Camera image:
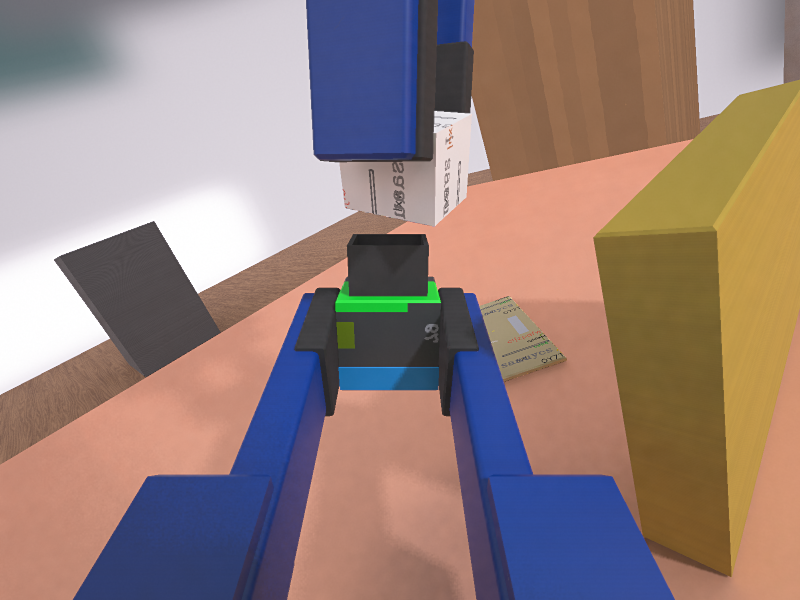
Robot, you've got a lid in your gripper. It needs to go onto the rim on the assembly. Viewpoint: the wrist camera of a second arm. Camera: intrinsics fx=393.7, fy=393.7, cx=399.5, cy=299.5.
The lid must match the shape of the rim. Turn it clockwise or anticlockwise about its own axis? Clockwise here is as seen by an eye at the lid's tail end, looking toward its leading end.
Anticlockwise

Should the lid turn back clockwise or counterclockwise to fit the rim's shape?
counterclockwise

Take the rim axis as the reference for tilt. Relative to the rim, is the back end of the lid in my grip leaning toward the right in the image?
No

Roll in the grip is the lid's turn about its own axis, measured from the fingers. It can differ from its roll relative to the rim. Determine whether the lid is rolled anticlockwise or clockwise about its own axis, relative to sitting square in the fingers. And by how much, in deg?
7 degrees clockwise

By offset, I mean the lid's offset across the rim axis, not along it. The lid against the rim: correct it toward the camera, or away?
away

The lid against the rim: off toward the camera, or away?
toward the camera

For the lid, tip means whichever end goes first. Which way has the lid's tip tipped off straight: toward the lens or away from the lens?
Away from the lens, by 15°.

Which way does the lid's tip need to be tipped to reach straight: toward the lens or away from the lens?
Toward the lens, by 15°.
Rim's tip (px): (388, 239)
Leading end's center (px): (406, 203)
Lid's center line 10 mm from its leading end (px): (405, 165)
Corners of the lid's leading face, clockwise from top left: (345, 208), (384, 184), (466, 198), (434, 227)
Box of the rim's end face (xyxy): [346, 233, 429, 245]
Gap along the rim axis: 10.7 mm
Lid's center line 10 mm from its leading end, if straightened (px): (406, 164)
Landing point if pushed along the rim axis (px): (406, 242)
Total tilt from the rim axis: 15 degrees
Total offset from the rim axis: 6.6 mm
